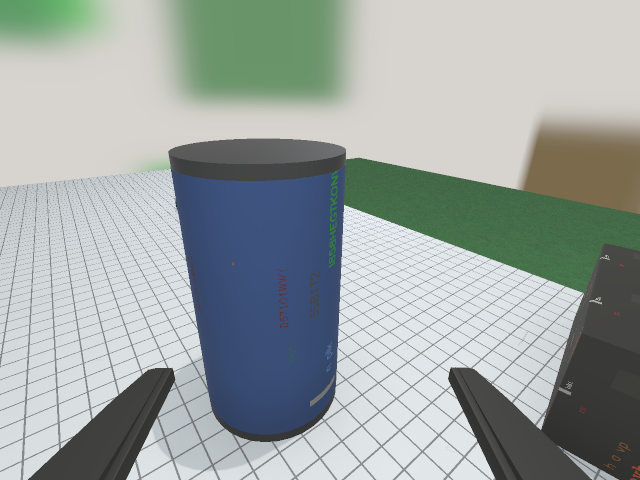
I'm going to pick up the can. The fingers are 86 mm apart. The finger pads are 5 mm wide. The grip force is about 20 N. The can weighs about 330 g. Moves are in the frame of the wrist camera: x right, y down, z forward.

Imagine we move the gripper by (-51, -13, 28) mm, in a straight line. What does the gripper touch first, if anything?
The can

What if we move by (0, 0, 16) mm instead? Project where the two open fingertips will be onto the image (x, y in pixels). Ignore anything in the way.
(193, 355) and (431, 355)

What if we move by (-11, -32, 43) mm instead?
(192, 261) and (385, 262)

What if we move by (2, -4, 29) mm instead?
(212, 333) and (426, 334)

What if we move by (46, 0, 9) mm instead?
(322, 363) and (571, 363)
